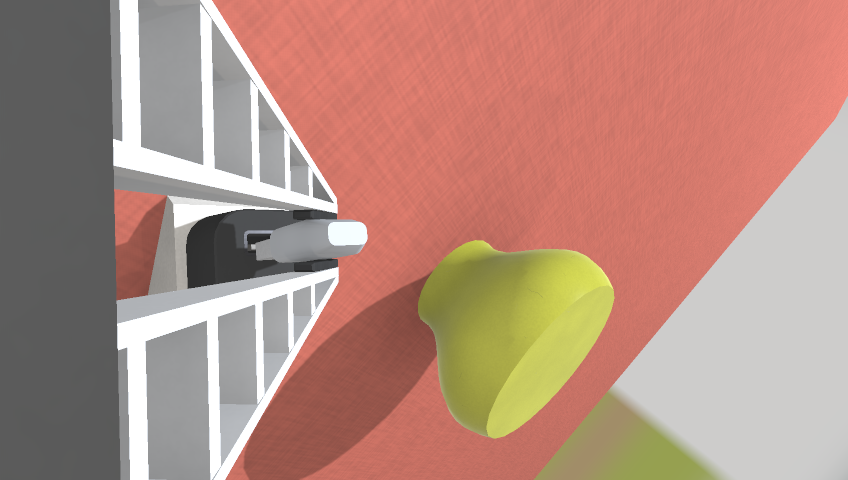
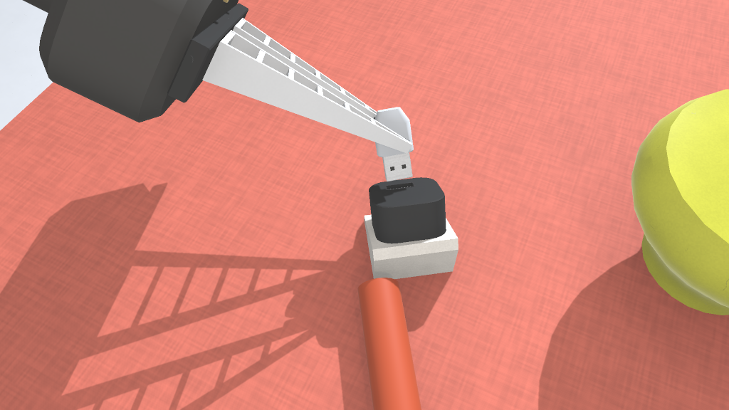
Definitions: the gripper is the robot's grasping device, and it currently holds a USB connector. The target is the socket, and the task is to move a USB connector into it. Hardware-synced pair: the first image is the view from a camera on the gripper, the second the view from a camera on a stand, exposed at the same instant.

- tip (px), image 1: (277, 250)
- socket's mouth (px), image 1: (269, 242)
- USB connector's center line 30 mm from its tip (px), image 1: (343, 234)
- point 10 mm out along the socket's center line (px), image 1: (289, 240)
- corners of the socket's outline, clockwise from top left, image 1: (246, 233), (289, 233), (290, 251), (247, 253)
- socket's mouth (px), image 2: (400, 186)
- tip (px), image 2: (399, 178)
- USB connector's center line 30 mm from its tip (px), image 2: (389, 113)
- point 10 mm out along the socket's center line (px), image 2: (398, 165)
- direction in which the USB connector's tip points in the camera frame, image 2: [0.16, 0.93, 0.32]
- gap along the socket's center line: 5 mm
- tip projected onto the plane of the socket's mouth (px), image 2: (399, 187)
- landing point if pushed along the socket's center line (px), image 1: (268, 251)
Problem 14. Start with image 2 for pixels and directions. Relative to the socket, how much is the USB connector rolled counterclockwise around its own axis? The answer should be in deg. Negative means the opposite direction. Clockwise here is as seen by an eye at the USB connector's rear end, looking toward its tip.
0
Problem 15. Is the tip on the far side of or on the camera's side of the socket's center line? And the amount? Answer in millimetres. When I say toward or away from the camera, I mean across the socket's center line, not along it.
camera's side, 2 mm
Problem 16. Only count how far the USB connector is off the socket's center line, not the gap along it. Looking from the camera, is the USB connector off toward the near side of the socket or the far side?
Near side
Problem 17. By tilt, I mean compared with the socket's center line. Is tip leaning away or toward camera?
toward
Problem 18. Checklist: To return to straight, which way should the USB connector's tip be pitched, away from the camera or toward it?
The tip should be pitched 4° away from the camera.
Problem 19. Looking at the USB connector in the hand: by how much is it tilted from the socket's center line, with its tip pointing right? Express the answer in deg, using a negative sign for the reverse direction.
4
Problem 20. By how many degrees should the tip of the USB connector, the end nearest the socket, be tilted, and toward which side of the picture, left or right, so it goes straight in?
4° to the left
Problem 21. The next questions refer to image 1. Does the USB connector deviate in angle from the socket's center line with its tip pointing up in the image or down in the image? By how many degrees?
down, 4°
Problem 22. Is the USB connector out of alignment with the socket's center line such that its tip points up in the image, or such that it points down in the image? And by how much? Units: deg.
down, 4°
